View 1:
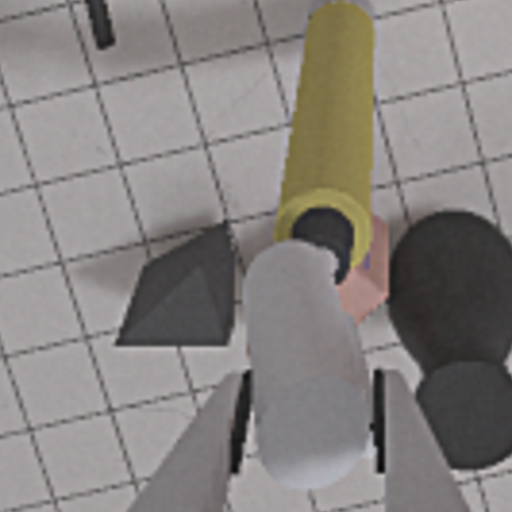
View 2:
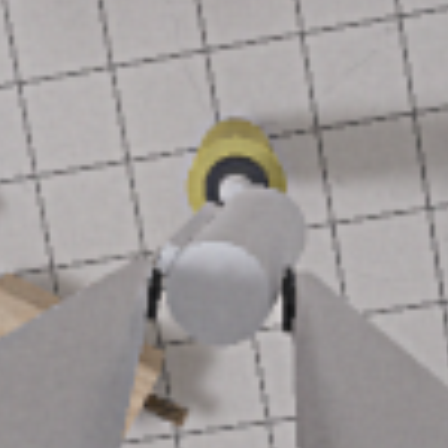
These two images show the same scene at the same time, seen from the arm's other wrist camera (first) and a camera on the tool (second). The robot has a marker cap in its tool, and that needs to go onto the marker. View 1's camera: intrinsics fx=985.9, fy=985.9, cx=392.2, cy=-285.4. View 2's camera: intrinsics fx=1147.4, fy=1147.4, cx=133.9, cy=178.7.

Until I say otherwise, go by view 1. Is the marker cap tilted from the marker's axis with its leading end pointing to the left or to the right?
Left
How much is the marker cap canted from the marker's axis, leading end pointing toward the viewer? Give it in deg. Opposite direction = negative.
-9.3
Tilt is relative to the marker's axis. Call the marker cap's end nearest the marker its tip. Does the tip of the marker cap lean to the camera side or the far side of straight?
It leans to the far side, by 9.3°.
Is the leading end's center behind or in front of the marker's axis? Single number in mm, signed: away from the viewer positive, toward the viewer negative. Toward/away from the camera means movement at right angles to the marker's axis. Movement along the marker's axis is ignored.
-4.5
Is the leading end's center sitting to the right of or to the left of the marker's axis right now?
Left
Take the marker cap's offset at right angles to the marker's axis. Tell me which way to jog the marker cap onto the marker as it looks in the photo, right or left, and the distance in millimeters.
Right, 5.3 millimeters
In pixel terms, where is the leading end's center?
(288, 284)
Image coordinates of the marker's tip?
(318, 282)
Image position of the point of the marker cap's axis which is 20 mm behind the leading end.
(301, 359)
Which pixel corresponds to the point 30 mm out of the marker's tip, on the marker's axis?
(305, 425)
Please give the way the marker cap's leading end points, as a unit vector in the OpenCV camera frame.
[-0.20, -0.01, 0.98]
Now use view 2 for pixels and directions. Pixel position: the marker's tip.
(236, 195)
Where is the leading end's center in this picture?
(262, 230)
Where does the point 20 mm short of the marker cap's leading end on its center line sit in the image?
(239, 263)
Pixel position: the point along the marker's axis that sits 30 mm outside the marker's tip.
(237, 216)
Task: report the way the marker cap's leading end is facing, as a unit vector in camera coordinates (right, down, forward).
[0.28, -0.21, 0.93]
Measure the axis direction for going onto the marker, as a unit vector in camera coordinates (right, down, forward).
[0.08, -0.10, 0.99]
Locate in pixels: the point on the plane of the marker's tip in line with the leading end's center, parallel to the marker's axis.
(261, 225)
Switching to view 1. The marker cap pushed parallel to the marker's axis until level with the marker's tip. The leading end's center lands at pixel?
(291, 257)
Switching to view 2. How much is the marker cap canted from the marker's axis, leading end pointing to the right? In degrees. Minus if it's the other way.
11.8
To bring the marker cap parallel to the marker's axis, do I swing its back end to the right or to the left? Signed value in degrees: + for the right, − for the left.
11.8
